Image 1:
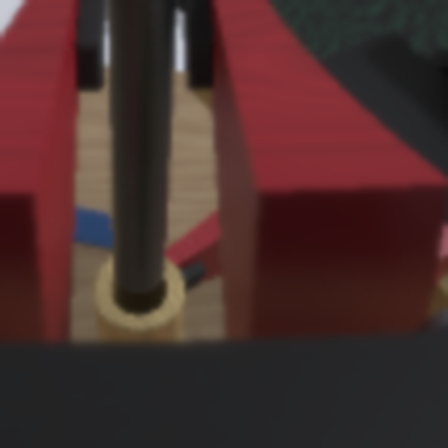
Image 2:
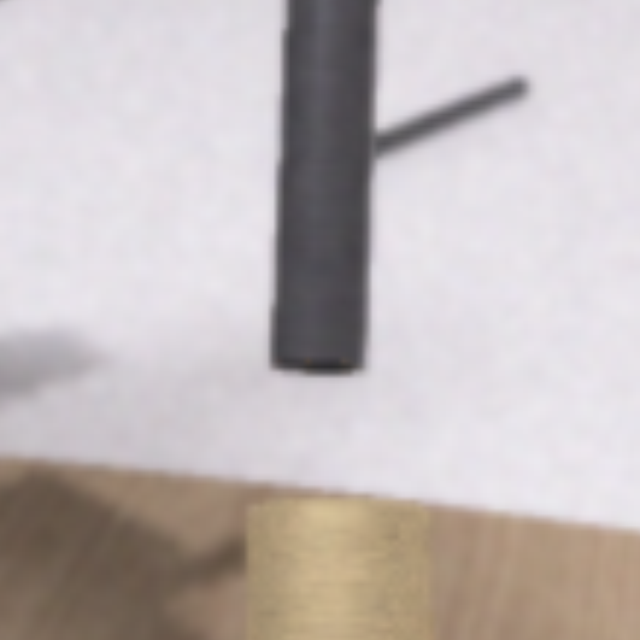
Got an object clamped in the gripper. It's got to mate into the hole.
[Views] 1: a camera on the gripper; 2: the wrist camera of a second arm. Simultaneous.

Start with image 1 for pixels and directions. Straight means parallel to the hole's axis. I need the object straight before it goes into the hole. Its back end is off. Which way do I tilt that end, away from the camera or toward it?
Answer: Toward the camera.
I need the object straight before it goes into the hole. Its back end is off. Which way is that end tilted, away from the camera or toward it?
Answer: Away from the camera.
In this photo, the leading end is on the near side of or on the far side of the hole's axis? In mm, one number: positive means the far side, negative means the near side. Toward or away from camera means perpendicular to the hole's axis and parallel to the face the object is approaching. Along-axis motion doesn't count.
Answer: -2
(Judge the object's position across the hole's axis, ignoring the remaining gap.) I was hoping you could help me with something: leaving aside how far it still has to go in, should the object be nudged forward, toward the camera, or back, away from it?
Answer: back
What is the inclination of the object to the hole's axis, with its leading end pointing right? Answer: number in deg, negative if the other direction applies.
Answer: -1
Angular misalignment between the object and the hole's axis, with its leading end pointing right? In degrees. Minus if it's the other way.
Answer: -1
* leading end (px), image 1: [138, 270]
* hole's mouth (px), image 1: [138, 289]
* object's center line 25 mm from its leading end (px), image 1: [140, 173]
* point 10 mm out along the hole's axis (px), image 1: [138, 260]
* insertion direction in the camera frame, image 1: [0.02, 0.65, 0.76]
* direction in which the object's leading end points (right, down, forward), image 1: [0.00, 0.69, 0.72]
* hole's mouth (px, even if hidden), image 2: [339, 509]
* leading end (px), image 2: [318, 367]
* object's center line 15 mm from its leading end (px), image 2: [325, 171]
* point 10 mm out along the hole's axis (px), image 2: [339, 374]
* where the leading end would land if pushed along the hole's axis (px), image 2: [318, 511]
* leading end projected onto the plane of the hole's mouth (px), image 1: [139, 300]
